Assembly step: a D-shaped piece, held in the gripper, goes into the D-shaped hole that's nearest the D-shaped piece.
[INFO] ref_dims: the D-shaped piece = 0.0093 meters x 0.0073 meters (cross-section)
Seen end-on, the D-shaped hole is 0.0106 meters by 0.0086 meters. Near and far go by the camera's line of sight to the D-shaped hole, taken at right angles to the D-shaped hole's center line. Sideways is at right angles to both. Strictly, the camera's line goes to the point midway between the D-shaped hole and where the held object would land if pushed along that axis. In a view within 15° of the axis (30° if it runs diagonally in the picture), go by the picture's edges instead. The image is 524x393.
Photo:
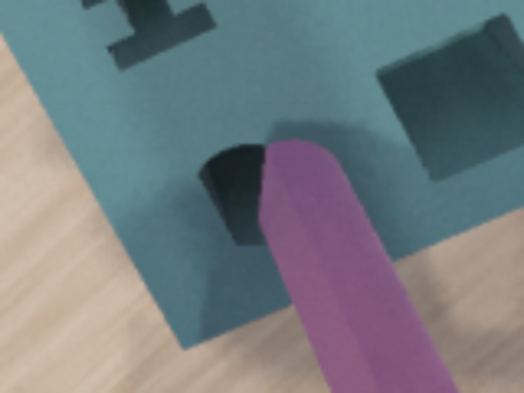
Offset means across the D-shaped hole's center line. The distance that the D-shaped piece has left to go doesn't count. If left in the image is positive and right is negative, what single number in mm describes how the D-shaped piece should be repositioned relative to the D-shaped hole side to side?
+3.9 mm

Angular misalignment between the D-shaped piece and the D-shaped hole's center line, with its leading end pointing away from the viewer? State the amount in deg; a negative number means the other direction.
-1

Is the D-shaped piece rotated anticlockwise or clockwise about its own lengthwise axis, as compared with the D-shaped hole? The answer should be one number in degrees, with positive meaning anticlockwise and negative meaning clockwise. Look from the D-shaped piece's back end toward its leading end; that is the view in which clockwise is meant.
-31

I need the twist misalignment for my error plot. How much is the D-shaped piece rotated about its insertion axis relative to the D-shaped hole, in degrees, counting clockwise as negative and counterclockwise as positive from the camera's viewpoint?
-31°

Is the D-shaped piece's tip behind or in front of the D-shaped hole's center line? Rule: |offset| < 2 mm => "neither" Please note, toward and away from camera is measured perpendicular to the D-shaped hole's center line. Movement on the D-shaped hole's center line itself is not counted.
neither

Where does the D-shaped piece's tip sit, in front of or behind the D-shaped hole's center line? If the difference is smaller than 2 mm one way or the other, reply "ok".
ok
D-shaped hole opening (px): [249, 195]
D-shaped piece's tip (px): [291, 185]
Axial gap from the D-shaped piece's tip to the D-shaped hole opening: 1.2 mm
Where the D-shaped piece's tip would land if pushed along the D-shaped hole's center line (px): [288, 177]
